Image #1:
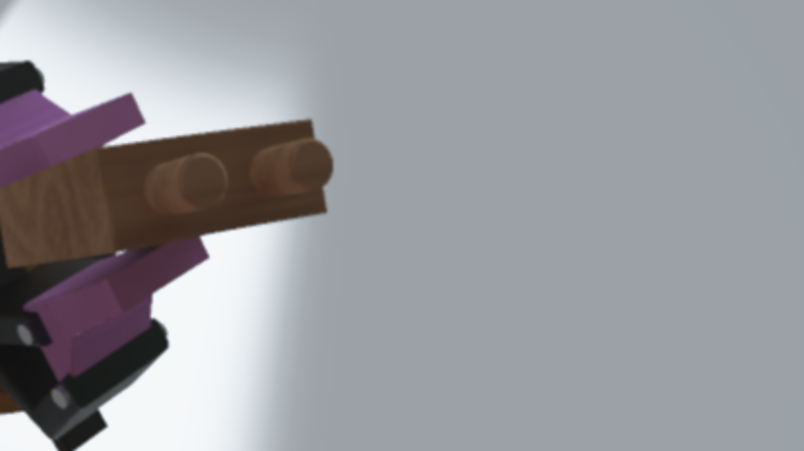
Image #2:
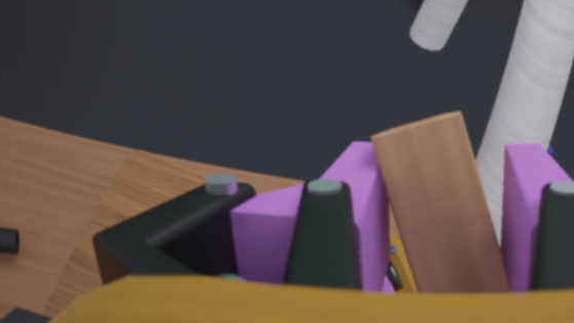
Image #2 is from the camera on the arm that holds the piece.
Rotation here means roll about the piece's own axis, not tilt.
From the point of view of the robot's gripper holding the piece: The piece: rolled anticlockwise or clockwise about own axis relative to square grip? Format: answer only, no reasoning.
Anticlockwise
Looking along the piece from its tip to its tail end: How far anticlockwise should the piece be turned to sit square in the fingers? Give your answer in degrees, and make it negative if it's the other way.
16
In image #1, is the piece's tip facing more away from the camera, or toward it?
Toward
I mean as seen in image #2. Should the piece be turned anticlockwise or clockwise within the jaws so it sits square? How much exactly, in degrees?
16° clockwise
